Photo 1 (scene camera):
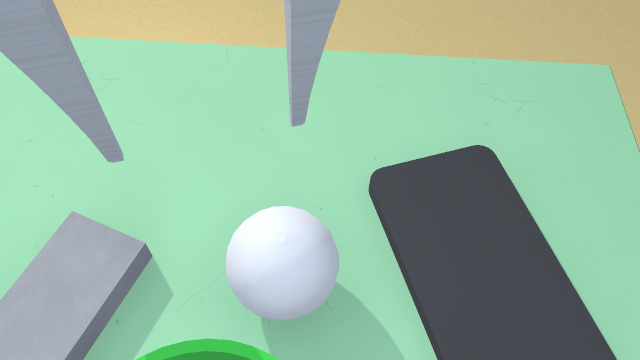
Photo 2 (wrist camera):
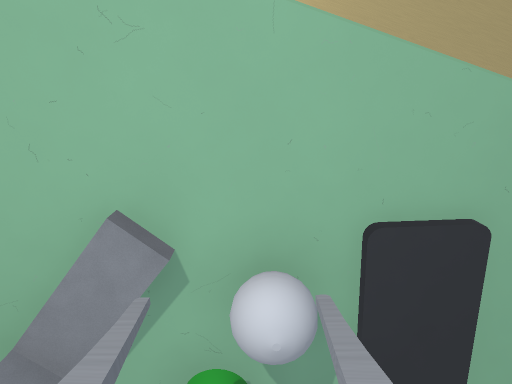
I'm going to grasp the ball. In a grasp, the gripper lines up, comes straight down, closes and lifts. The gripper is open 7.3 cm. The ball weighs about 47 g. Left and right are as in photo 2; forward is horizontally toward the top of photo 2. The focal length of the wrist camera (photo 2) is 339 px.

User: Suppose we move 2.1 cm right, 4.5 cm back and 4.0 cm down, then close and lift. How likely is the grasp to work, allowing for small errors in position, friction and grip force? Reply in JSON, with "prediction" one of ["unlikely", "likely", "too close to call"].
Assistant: {"prediction": "too close to call"}

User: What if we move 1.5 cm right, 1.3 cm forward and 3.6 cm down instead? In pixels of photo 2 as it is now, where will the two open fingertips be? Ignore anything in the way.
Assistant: [195, 239] and [332, 237]

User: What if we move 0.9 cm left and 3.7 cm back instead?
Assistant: [137, 369] and [292, 366]

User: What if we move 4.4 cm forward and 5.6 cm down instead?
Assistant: [172, 174] and [301, 172]

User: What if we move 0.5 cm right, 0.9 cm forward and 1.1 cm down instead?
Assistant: [165, 270] and [322, 267]
